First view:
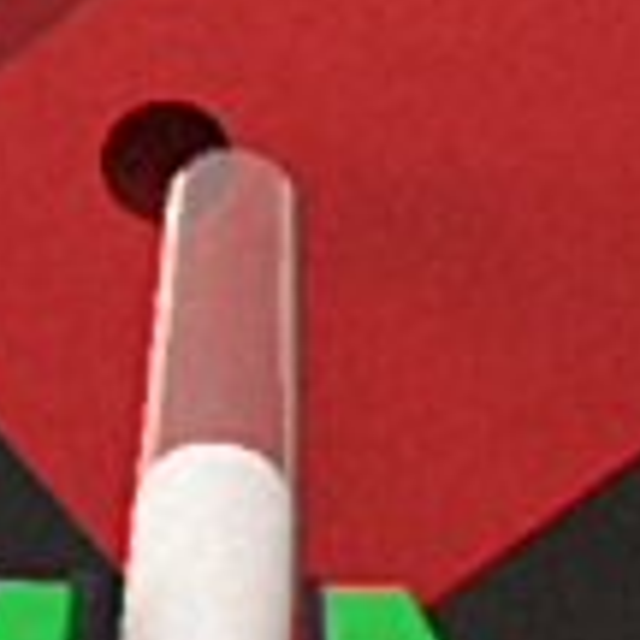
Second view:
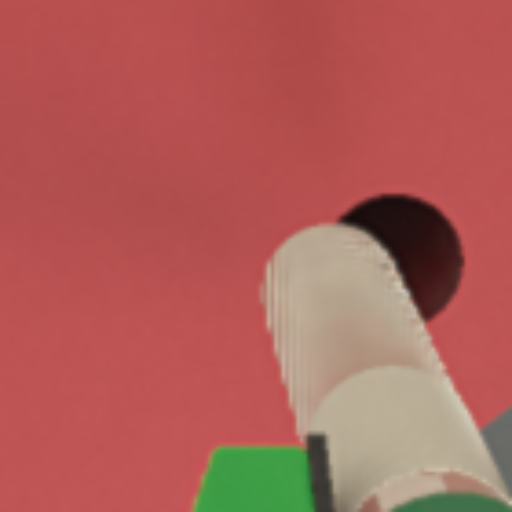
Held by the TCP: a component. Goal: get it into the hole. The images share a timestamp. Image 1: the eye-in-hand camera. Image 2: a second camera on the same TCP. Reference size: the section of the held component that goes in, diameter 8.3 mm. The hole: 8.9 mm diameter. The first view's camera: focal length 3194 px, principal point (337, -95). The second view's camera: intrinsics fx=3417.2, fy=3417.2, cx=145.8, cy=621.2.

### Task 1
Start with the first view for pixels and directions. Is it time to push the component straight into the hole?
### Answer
Not yet. Swing the component's tail end 3° toward the viewer, pivoting on its tip. Shift the component 4.4 mm to the left. Then guide it straight in.
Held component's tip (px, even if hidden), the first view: (231, 202)
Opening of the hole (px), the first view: (166, 162)
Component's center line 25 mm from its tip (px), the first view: (221, 376)
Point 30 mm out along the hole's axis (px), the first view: (157, 333)
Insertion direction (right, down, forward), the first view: [-0.03, -0.25, 0.97]
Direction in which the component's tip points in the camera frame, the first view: [-0.01, -0.31, 0.95]
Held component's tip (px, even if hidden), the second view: (328, 289)
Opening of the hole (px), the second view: (392, 263)
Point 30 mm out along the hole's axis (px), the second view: (430, 397)
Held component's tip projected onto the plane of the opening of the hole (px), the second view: (323, 260)
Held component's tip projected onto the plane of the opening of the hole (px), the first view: (231, 166)
